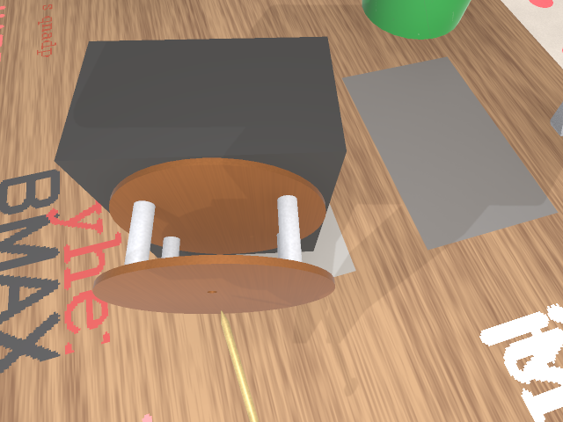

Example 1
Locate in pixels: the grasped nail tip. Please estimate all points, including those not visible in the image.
(221, 310)

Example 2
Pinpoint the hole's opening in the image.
(212, 292)

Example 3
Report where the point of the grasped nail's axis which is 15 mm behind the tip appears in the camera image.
(240, 376)

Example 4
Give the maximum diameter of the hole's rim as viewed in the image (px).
10

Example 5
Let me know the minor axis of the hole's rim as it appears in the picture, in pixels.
2

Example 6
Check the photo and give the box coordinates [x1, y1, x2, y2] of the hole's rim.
[207, 290, 217, 293]

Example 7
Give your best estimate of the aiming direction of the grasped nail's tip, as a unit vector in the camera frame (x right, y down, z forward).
[-0.36, -0.87, 0.35]

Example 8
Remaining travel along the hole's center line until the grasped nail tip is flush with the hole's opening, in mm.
4 mm

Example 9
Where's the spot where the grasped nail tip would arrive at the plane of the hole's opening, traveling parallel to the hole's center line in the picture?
(221, 292)

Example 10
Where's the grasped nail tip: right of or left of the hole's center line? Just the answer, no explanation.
right

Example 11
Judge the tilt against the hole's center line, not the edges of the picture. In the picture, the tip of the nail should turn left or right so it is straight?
right

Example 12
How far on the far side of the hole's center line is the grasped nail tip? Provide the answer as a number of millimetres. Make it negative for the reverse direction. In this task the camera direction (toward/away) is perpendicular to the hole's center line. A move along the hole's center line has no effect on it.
1
